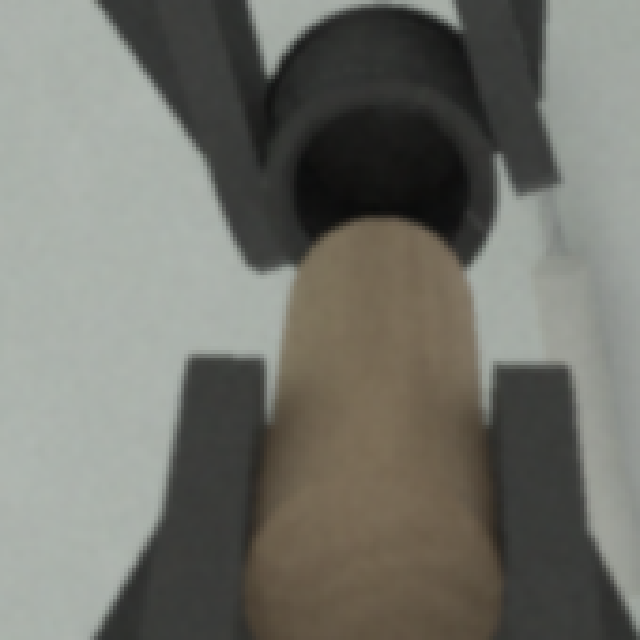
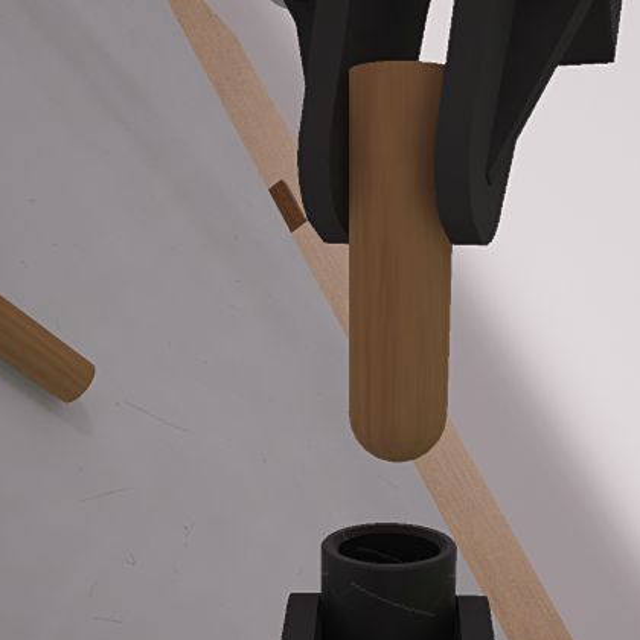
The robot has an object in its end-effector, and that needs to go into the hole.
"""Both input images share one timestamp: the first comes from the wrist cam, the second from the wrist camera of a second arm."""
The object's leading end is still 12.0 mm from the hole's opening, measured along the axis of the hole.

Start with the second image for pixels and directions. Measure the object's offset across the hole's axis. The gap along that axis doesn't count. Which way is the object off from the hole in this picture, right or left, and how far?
Right, 1.1 mm
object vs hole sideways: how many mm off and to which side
1.1 mm, right
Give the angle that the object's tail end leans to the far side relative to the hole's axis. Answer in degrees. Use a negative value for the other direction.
0
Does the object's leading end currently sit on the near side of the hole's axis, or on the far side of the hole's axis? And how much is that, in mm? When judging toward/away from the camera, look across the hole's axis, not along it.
Far side, 4.0 mm
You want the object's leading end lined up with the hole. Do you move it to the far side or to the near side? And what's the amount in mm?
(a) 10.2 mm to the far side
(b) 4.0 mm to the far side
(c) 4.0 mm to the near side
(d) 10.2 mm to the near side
c
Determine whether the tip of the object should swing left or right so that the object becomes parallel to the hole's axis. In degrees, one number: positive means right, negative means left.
0
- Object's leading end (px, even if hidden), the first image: (381, 284)
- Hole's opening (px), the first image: (381, 194)
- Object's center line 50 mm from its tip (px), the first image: (374, 551)
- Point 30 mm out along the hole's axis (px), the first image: (378, 310)
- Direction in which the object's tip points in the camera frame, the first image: [0.01, -0.23, 0.97]
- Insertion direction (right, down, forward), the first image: [0.01, -0.23, 0.97]
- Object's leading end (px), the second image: (397, 460)
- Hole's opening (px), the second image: (388, 543)
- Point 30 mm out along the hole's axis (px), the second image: (391, 345)
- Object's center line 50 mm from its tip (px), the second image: (402, 111)
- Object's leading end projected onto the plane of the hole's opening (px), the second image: (396, 534)
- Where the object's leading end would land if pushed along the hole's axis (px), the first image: (382, 239)
